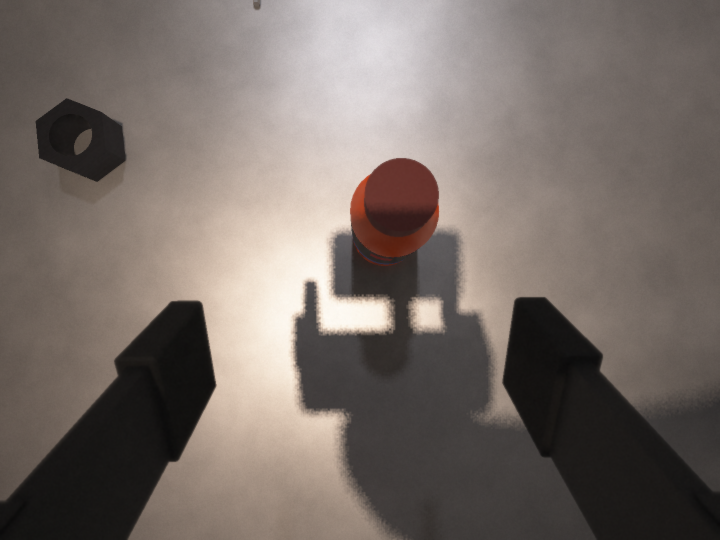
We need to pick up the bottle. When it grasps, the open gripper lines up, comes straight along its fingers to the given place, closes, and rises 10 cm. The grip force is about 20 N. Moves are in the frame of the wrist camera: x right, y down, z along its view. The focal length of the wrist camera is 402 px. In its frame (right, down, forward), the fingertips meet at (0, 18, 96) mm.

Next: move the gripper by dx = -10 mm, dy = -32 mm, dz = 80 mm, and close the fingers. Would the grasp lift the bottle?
No

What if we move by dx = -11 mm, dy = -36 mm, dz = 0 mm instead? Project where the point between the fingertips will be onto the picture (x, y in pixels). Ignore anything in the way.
(311, 192)

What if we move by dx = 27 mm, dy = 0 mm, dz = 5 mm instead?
(466, 339)

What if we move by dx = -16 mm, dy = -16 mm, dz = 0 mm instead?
(290, 277)

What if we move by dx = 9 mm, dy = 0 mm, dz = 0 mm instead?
(397, 345)

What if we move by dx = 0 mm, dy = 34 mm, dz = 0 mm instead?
(359, 485)

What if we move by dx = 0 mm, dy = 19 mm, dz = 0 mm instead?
(359, 424)
